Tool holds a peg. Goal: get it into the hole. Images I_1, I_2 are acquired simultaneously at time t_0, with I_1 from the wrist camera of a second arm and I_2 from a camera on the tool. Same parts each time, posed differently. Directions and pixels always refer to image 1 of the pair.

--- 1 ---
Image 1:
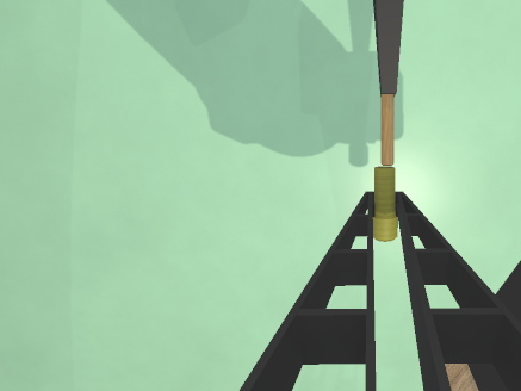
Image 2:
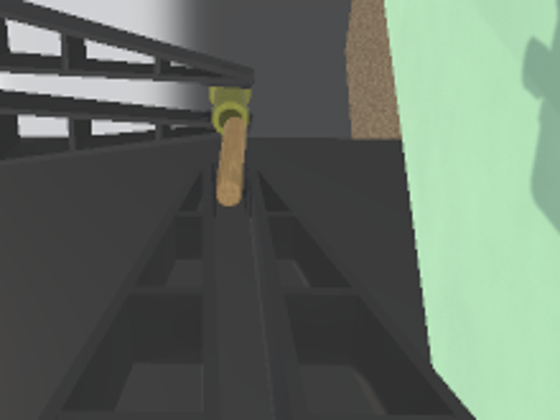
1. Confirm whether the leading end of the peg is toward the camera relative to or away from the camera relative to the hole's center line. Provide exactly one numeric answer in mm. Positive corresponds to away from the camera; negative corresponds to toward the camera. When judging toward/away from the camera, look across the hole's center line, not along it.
1.5
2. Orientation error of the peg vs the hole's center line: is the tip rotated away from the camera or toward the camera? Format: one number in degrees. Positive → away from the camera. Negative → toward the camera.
3
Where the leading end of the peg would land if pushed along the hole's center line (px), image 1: [387, 166]
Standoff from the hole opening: 1.0 mm

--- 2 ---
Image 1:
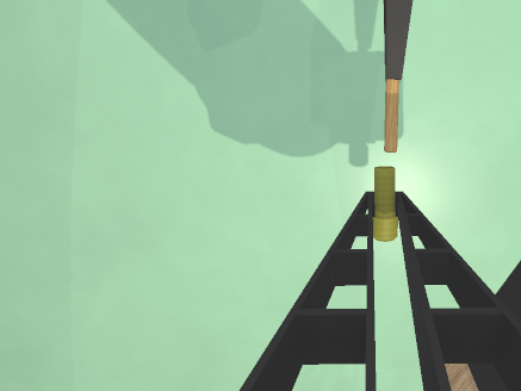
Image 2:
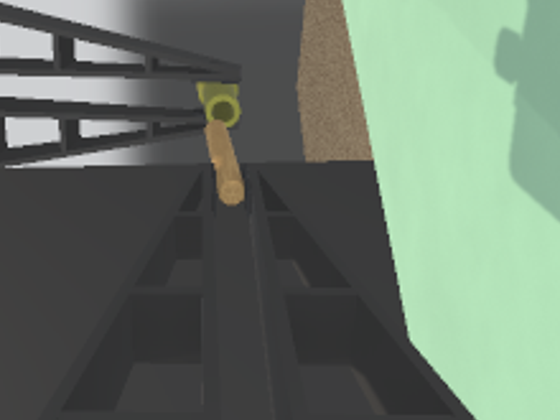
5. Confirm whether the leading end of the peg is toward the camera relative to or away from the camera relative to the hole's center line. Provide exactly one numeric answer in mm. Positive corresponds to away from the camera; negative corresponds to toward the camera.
-2.5
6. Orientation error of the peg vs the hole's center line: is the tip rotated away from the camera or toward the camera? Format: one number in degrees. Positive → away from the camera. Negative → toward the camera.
-2
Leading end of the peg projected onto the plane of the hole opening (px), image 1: [390, 167]
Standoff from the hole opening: 7.8 mm

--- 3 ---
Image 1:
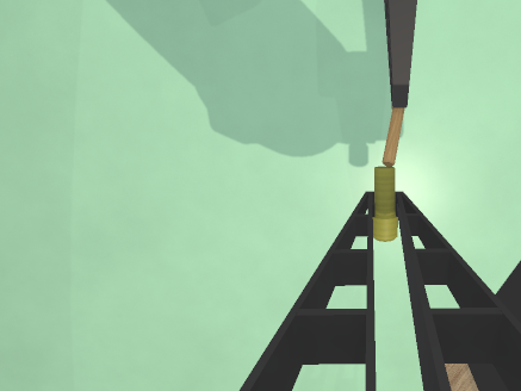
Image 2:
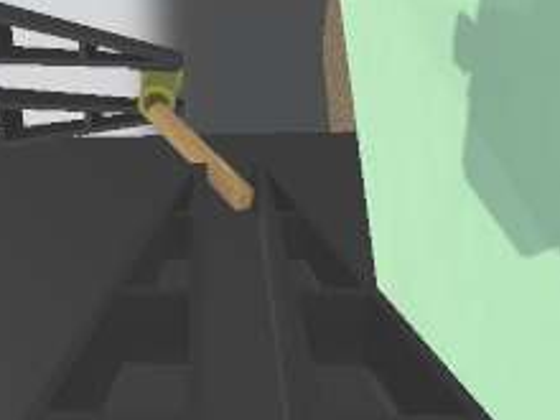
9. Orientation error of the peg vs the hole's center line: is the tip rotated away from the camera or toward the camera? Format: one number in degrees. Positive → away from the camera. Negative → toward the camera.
-32
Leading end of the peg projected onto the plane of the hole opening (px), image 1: [388, 167]
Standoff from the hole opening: 1.6 mm

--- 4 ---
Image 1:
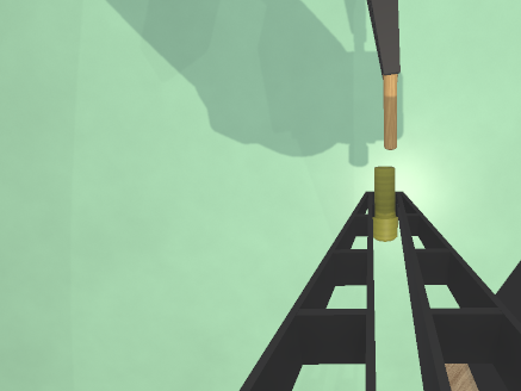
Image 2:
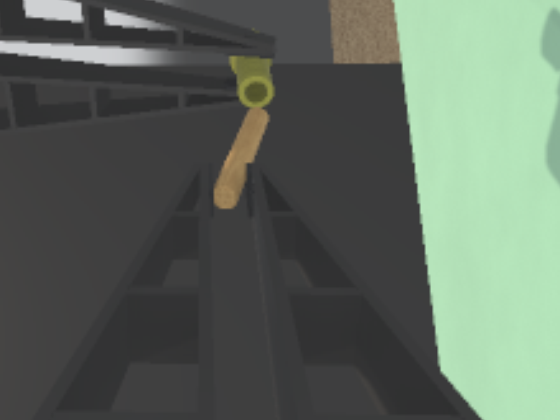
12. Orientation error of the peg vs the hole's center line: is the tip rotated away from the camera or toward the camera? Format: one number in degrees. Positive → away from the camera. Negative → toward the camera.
14
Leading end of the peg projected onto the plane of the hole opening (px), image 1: [390, 167]
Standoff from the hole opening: 9.5 mm
